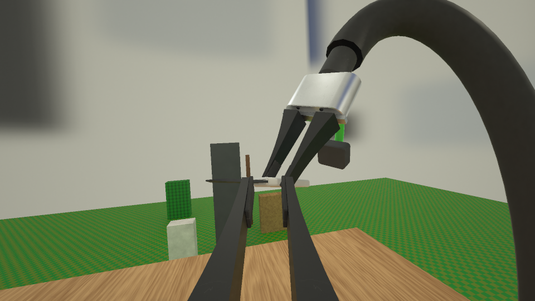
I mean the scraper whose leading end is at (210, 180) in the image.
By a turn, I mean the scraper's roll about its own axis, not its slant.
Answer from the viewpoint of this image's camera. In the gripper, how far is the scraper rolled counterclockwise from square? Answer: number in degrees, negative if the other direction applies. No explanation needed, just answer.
20.0
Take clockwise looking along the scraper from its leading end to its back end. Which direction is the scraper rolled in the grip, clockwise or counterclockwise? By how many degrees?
20.0 degrees counterclockwise
